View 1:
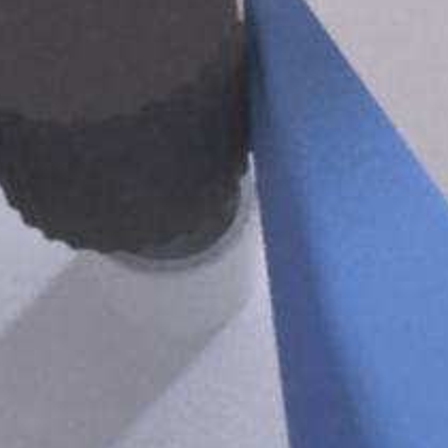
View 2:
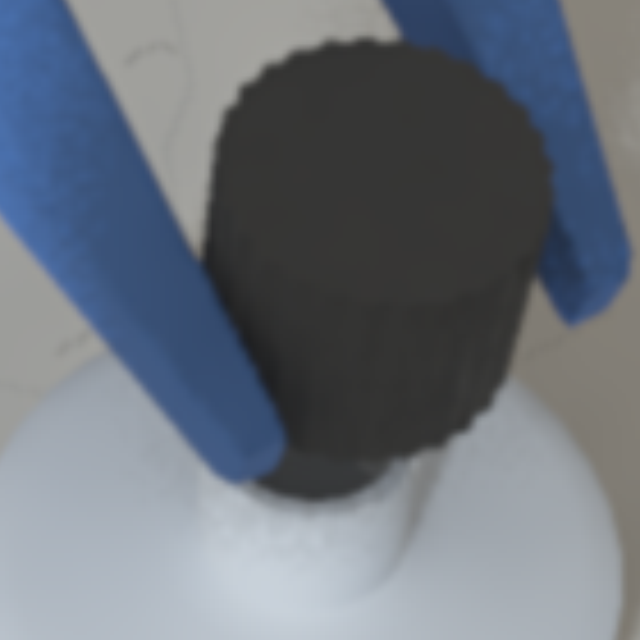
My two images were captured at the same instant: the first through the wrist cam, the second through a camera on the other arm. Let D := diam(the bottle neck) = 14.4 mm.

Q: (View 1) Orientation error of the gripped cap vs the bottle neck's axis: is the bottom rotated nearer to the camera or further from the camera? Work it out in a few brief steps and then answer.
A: If it were straight, the gripped cap would be seen about 33° from end-on
It's seen about 36° from end-on
Its rear end leans 36 - 33 = 3° further from the camera, so its bottom points nearer to the camera
So: nearer

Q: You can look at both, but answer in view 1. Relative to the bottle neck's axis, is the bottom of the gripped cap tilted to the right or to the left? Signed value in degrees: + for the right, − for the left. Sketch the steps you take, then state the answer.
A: Bottom at [123, 140]
10 mm back along its center line: [102, 58]
If it were straight, that would be at [106, 64]
The difference has a component of 2.9 px to the left
At about 14.08 px/mm, that's 2.9 / 14.08 = 0.2 mm
Its rear end leans asin(0.2 / 10) = 1° that way, so its bottom points to the right
So: +1

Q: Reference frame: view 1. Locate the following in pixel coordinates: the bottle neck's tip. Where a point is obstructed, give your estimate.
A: [167, 194]

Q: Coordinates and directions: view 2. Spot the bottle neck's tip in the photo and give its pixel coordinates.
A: [311, 427]

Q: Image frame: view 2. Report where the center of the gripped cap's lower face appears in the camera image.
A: [354, 330]

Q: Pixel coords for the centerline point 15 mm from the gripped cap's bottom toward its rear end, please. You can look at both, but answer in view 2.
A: [383, 179]

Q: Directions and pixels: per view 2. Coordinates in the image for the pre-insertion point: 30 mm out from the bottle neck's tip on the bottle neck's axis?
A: [339, 112]

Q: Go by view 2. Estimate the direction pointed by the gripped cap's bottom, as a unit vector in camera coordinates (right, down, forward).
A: [-0.15, 0.52, 0.84]

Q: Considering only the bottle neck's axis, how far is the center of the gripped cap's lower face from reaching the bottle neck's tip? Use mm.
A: 8.7 mm

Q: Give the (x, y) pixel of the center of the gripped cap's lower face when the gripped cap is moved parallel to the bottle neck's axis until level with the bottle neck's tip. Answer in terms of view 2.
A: [345, 413]

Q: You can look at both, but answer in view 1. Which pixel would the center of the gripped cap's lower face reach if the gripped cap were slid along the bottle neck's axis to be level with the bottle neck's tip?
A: [136, 197]
